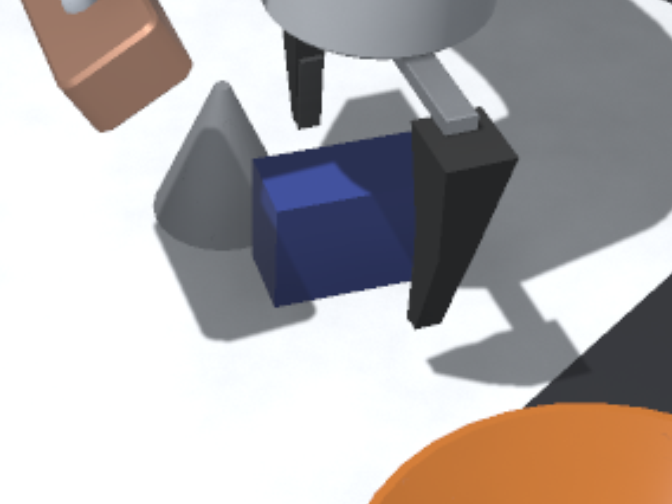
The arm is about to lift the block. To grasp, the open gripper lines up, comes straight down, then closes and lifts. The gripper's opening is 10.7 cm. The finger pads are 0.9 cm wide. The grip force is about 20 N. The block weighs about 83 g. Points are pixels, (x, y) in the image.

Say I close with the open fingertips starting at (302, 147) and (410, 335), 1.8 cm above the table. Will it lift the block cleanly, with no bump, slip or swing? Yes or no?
Yes
